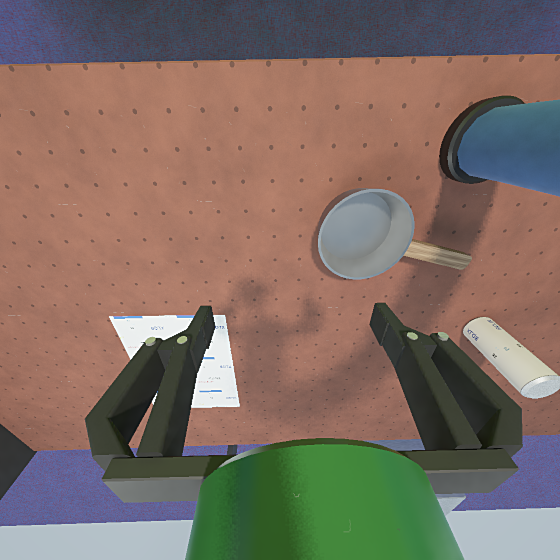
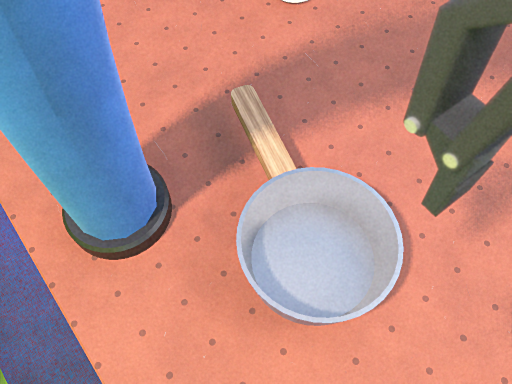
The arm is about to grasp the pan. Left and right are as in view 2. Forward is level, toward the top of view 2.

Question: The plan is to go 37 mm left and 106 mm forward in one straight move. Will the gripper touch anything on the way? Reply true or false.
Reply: false
